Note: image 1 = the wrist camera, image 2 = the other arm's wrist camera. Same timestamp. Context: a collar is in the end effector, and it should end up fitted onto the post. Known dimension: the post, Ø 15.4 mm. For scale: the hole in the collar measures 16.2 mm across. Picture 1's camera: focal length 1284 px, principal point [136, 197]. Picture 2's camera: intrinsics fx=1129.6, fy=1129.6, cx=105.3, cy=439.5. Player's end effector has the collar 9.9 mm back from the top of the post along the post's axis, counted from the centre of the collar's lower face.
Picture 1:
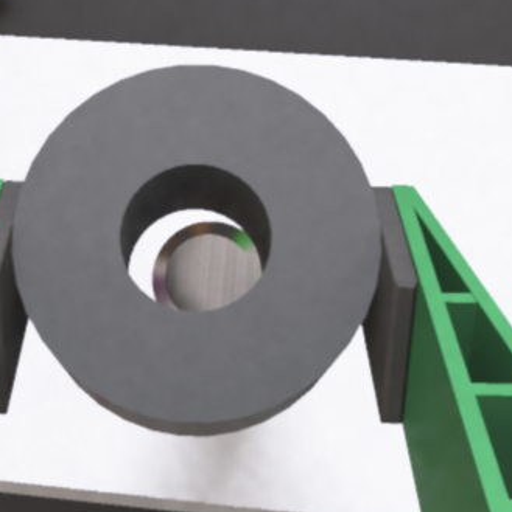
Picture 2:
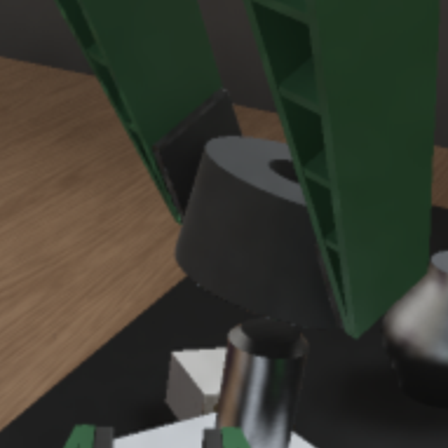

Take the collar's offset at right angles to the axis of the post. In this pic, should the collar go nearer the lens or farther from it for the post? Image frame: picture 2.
Nearer
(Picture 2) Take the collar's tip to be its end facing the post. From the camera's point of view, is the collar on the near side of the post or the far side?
The far side.
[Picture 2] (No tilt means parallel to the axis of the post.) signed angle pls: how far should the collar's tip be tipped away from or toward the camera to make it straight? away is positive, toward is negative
+3°
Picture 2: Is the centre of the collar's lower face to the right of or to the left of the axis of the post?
left
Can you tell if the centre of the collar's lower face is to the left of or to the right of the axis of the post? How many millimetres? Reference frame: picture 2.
left, 0.8 mm
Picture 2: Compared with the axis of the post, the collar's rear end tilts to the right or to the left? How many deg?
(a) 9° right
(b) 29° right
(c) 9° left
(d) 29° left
a
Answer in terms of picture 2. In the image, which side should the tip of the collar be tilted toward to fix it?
Right
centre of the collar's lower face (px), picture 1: [194, 274]
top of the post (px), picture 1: [208, 278]
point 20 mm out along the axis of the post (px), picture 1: [196, 269]
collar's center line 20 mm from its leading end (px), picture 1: [195, 237]
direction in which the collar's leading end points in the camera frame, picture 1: [0.04, 0.25, 0.97]
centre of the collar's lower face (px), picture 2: [275, 281]
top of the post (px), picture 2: [270, 331]
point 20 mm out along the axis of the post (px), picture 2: [288, 231]
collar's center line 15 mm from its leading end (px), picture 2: [301, 205]
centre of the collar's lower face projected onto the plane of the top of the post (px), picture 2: [266, 329]
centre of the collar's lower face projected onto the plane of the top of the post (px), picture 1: [201, 278]
